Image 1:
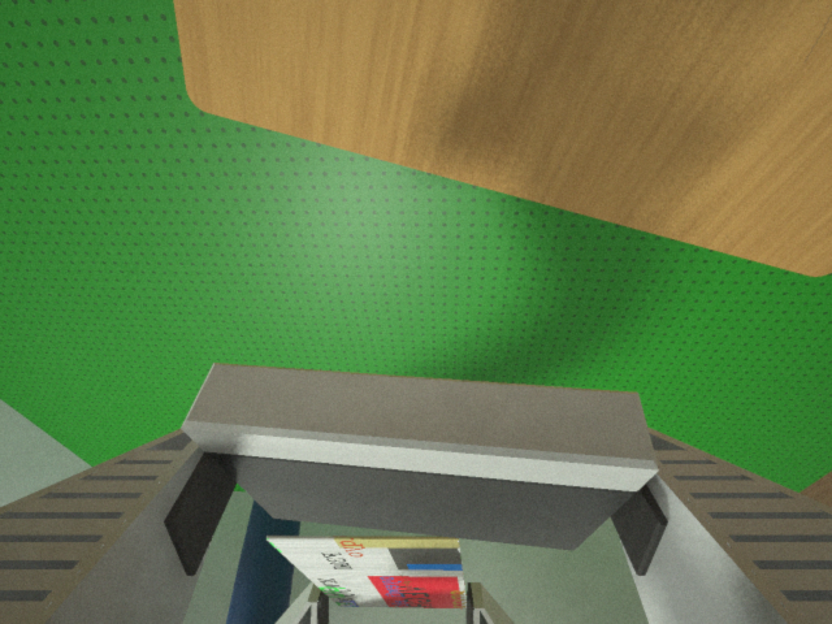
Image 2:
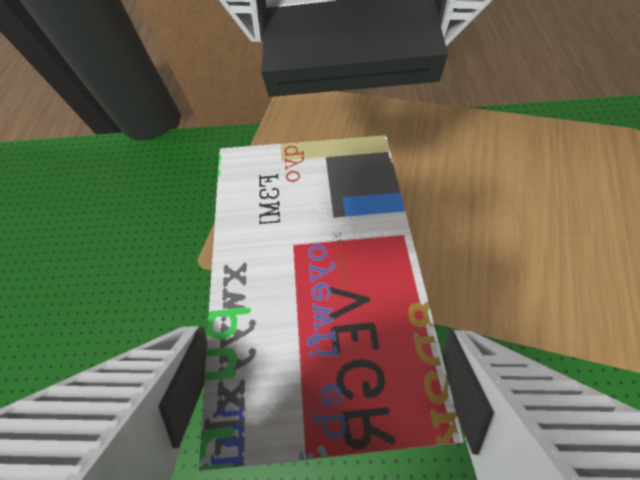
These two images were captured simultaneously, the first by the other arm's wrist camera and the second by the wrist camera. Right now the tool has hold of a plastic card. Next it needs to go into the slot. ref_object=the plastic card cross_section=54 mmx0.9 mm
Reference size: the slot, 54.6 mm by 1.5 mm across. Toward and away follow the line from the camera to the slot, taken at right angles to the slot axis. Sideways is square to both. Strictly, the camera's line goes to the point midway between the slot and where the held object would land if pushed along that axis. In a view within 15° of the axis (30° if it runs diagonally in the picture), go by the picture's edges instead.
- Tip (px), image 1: (360, 537)
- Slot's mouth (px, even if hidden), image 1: (421, 506)
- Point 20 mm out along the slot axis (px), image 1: (423, 530)
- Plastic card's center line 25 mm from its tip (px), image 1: (376, 563)
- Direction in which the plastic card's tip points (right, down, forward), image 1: [-0.11, -0.71, -0.70]
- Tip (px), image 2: (303, 142)
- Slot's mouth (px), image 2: (352, 77)
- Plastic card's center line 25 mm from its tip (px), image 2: (309, 206)
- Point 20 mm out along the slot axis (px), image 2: (356, 119)
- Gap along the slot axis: 29 mm
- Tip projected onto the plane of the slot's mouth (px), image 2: (303, 78)
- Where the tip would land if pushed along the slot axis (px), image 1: (342, 504)

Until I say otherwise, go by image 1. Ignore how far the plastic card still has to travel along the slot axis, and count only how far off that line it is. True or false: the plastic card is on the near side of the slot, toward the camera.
False

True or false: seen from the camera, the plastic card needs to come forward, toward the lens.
True

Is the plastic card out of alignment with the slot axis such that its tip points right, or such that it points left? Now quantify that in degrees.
Left, 2.1°

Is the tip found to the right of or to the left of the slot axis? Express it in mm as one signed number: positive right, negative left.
-16

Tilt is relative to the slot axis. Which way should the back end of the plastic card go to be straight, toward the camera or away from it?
Away from the camera, by 5.6°.

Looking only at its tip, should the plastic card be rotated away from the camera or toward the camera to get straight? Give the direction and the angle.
Toward the camera, 5.6°

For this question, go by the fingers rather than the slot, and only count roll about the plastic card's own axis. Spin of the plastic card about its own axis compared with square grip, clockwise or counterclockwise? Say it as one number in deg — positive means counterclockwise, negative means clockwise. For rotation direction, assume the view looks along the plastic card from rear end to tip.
0.3

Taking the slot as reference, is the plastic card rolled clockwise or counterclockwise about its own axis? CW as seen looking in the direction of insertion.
Clockwise
